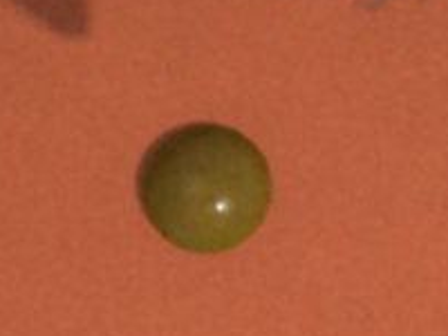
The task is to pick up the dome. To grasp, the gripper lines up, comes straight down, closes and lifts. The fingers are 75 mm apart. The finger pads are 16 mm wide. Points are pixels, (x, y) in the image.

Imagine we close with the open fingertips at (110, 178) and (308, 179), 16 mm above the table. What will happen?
It slips out of the fingers as they lift.
